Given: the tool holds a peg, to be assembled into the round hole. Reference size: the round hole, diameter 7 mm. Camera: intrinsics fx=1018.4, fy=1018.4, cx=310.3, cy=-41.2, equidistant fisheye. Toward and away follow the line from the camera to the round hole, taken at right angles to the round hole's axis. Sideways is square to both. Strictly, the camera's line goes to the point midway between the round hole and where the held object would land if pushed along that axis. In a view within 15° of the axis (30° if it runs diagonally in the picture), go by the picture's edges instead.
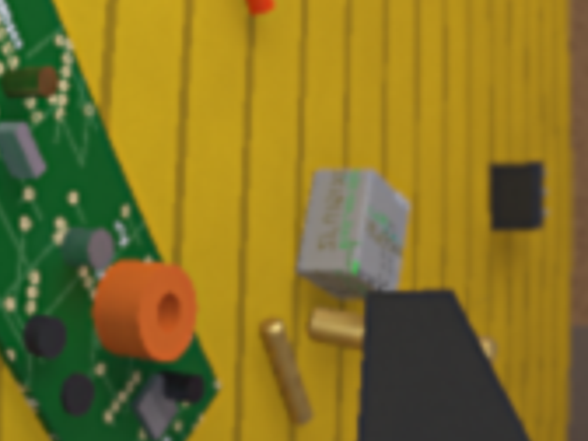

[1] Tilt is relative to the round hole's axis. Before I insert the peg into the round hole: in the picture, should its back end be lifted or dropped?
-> Lifted

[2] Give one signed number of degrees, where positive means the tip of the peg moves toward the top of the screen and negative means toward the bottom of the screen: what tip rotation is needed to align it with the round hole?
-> -7.2

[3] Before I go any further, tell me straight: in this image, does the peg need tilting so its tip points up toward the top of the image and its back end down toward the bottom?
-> No

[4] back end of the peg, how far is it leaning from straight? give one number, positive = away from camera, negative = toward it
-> +13.0°
